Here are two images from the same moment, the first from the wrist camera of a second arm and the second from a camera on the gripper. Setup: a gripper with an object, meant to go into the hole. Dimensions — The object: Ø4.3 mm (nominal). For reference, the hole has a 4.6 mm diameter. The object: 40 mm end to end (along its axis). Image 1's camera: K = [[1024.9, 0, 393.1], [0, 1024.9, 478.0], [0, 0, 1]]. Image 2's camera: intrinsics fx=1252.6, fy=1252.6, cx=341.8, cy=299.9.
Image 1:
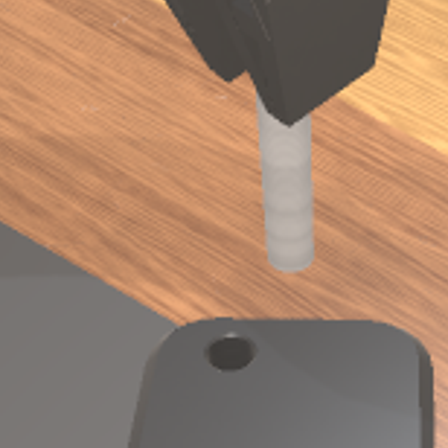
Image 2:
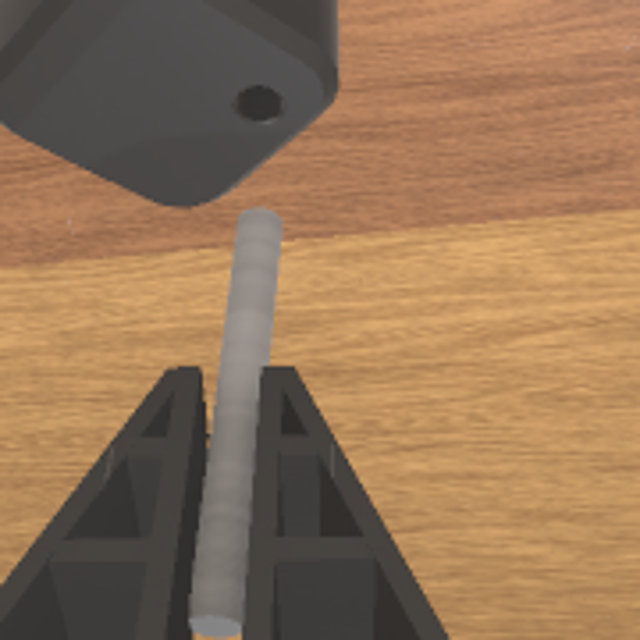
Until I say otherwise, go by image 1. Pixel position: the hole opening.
x=230, y=352
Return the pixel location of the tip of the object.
x=290, y=256
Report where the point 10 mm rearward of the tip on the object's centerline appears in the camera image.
x=286, y=167
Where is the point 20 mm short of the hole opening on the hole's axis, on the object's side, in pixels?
x=204, y=174
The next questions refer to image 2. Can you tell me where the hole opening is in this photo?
x=259, y=105
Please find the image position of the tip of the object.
x=260, y=222
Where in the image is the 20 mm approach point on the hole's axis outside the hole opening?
x=252, y=279
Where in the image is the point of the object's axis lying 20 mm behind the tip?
x=240, y=404
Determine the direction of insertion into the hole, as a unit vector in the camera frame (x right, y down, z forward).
[-0.01, -0.82, 0.58]
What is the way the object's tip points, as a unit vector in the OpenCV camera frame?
[0.05, -0.81, 0.59]
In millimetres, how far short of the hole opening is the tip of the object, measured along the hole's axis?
8 mm
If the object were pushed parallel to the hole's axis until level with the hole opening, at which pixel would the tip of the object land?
x=262, y=161
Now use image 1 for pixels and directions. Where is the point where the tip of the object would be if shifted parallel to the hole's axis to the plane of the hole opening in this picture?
x=295, y=317
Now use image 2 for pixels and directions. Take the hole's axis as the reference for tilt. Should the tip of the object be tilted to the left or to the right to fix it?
The tip should be tilted to the left.
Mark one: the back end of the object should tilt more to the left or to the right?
right
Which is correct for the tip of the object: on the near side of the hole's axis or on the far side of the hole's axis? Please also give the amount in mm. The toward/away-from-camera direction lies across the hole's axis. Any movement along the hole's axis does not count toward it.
8 mm to the far side
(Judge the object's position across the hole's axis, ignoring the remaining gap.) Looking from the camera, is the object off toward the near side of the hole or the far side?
Far side
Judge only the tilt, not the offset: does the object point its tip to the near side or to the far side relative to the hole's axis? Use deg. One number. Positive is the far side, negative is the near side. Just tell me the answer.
1
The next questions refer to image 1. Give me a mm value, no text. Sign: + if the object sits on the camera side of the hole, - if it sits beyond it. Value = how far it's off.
-4
